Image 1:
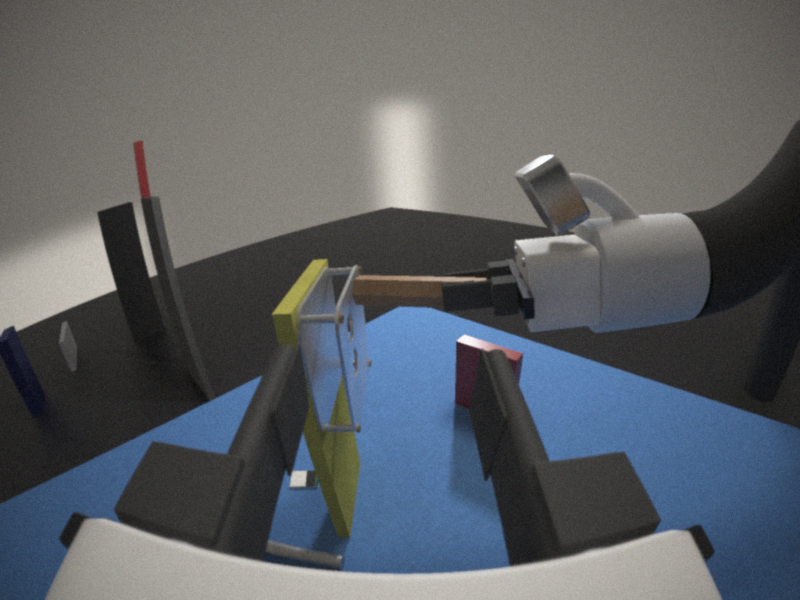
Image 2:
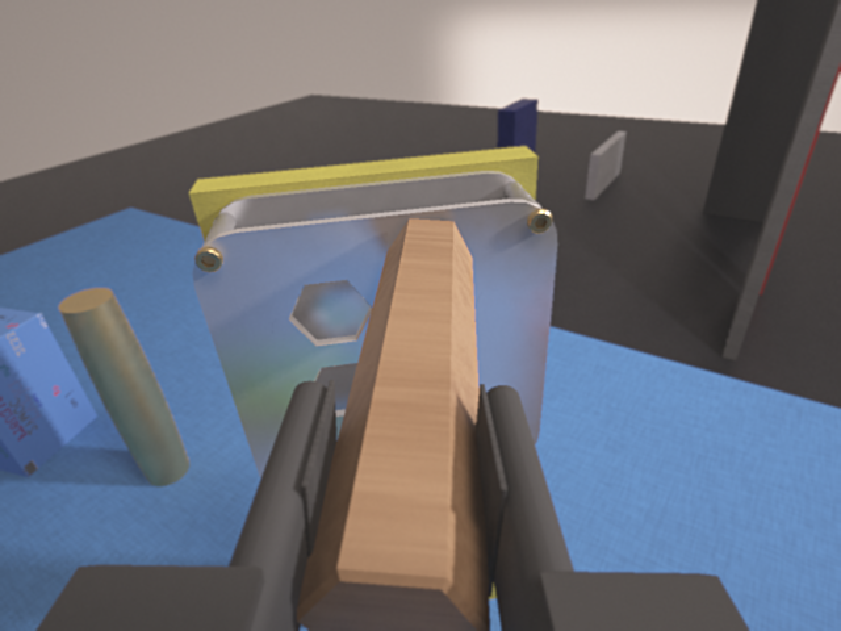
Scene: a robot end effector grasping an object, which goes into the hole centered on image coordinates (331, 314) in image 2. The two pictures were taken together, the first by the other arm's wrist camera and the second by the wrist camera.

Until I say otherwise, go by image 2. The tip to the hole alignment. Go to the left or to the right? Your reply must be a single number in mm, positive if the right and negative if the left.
-26.4
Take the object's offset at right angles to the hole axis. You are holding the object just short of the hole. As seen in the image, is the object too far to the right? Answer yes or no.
Yes
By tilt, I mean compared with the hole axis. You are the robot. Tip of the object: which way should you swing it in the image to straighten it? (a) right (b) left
b
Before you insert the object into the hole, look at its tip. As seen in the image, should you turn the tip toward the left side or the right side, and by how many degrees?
The left side, 12 degrees
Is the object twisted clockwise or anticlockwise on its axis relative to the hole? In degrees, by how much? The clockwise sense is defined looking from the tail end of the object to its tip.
clockwise, 6 degrees
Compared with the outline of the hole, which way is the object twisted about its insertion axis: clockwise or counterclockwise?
It's twisted clockwise.
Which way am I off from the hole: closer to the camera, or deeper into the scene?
Closer to the camera.
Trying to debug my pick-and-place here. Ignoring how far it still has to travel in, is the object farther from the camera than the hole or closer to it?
Closer
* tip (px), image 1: (356, 290)
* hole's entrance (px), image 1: (350, 327)
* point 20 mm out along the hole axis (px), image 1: (382, 326)
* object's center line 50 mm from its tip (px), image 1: (430, 292)
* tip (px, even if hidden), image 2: (429, 253)
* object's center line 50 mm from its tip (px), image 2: (415, 391)
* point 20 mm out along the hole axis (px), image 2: (331, 361)
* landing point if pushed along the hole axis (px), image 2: (428, 249)
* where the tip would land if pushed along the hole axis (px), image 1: (353, 290)
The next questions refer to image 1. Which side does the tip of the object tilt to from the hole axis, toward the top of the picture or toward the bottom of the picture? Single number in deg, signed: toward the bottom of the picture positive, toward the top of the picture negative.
-4
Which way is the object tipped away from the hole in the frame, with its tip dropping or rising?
rising
